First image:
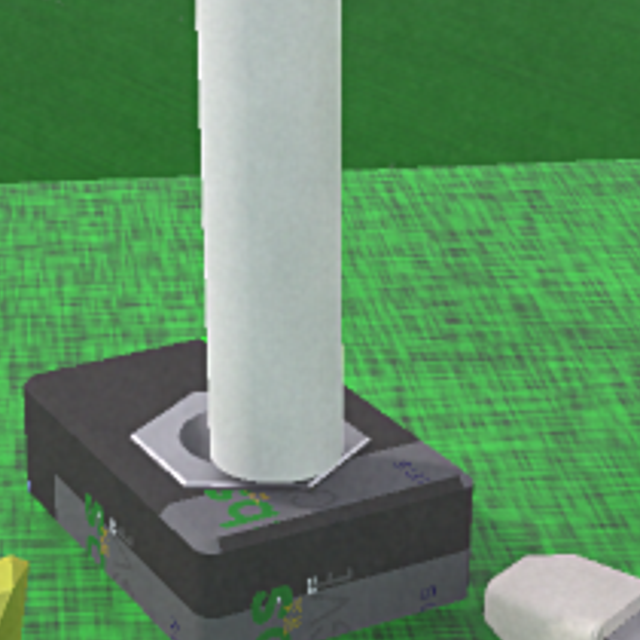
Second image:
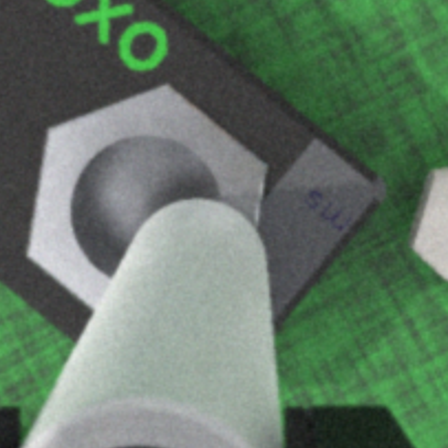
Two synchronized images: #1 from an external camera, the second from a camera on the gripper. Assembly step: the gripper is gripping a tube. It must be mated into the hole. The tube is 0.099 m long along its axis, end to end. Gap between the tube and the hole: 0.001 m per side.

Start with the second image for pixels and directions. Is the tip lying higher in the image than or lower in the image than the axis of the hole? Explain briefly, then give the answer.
Tip at [197, 268], hole at [146, 211]
Gap along the axis ≈ 2.3 mm
Pushed straight in, it lands at [197, 265]
Its miss has a component of 54.5 px down in the image
Scale that way ≈ 7.25 px/mm
Offset = 54.5 / 7.25 = 7.5 mm
So: lower

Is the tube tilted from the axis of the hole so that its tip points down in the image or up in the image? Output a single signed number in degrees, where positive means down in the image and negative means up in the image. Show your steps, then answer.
Tip at [197, 268]
50 mm back along its center line: [179, 357]
If it were straight, that would be at [187, 347]
The difference has a component of 10.1 px down in the image
At about 10.13 px/mm, that's 10.1 / 10.13 = 1.0 mm
Its rear end leans asin(1.0 / 50) = 1° that way, so its tip points up in the image
So: -1

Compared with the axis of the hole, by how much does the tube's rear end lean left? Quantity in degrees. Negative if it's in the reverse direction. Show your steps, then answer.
Tip at [197, 268]
50 mm back along its center line: [179, 357]
If it were straight, that would be at [187, 347]
The difference has a component of 8.9 px left
At about 10.13 px/mm, that's 8.9 / 10.13 = 0.9 mm
Its rear end leans asin(0.9 / 50) = 1° that way, so its tip points right
So: +1

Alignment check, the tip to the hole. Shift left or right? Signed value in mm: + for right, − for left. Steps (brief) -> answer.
Tip at [197, 268], hole at [146, 211]
Gap along the axis ≈ 2.3 mm
Pushed straight in, it lands at [197, 265]
Its miss has a component of 51.5 px right
Scale that way ≈ 7.26 px/mm
Offset = 51.5 / 7.26 = 7.1 mm
So: -7.1
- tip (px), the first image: [276, 451]
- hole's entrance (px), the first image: [249, 435]
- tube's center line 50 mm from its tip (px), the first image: [270, 119]
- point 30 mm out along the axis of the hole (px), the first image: [250, 246]
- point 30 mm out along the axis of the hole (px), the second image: [131, 240]
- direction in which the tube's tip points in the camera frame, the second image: [0.02, 0.00, 1.00]
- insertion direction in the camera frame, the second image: [0.00, 0.02, 1.00]
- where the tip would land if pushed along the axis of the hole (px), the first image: [276, 465]
